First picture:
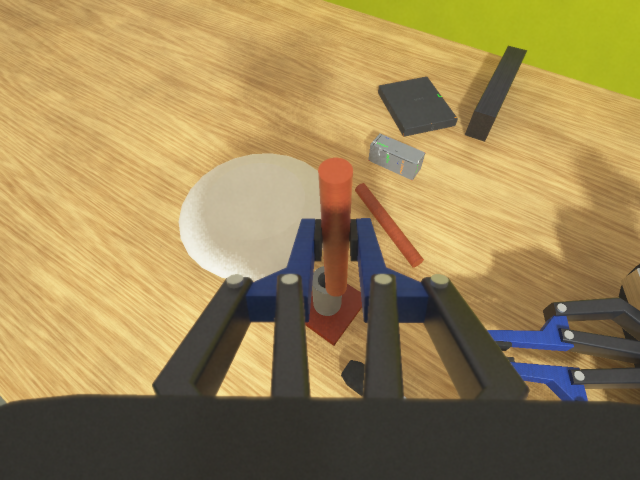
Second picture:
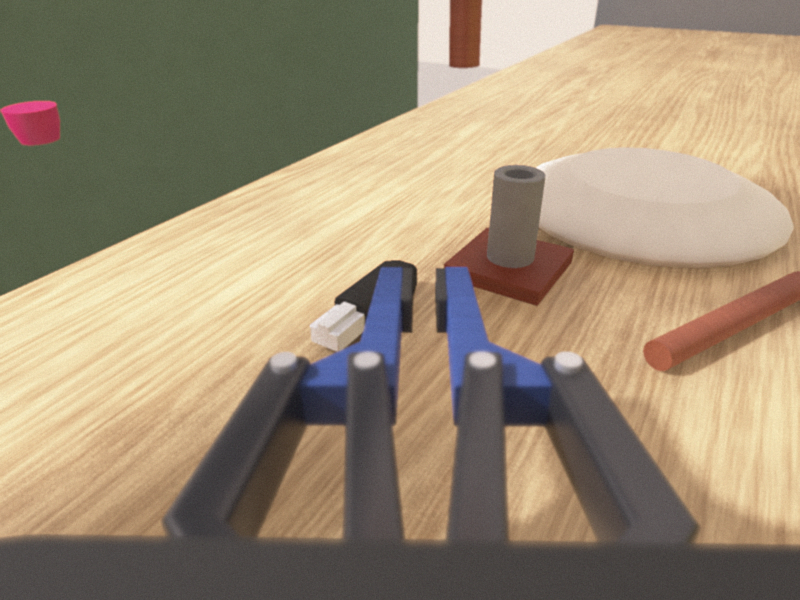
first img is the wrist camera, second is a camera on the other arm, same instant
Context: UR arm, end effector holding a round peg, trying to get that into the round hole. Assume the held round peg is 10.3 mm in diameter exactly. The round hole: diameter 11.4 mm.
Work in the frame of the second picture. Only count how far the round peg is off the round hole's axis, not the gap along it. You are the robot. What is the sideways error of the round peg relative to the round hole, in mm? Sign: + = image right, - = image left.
-22 mm

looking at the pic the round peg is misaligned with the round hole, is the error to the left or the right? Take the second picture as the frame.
to the left

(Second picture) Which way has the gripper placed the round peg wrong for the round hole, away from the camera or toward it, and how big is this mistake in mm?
Toward the camera, 10 mm.
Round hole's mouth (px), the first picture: (327, 279)
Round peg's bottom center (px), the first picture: (336, 286)
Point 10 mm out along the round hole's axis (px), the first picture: (327, 271)
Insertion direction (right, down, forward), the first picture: [0.02, 0.54, 0.84]
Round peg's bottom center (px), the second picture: (464, 65)
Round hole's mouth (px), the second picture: (519, 172)
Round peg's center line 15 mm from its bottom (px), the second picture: (465, 15)
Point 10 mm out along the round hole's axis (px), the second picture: (522, 146)
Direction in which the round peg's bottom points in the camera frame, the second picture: [0.03, 0.85, 0.52]
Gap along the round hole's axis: 0.039 m
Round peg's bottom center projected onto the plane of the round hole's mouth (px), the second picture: (458, 178)
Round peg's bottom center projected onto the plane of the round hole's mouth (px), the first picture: (335, 316)

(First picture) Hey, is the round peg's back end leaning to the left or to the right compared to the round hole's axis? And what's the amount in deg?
Left, 1 degree
